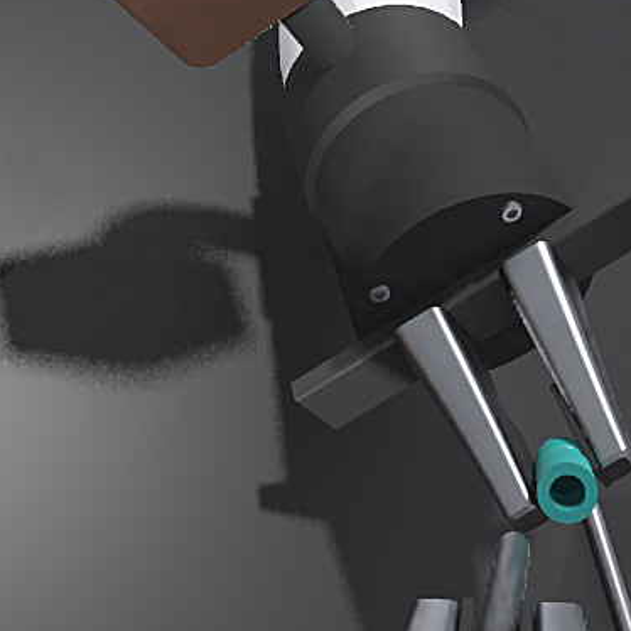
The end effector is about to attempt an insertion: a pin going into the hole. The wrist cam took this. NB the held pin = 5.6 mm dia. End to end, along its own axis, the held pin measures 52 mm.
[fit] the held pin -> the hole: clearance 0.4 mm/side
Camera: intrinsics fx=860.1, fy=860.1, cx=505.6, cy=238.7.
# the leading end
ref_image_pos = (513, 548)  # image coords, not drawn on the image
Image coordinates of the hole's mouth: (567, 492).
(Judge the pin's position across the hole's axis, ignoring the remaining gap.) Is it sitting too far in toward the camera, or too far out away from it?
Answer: Too far out away from it
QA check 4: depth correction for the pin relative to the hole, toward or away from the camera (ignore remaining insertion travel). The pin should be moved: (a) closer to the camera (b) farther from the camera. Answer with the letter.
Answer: a
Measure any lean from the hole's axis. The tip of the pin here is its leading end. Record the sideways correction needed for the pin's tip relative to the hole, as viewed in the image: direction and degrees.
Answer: Left, 3°
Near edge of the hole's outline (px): (566, 474)
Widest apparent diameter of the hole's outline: 37 px
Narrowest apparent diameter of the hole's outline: 36 px
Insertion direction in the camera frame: [0.02, 0.03, 1.00]
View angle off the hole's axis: 15°
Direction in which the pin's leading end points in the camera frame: [0.06, 0.04, 1.00]
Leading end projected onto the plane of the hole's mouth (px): (513, 532)
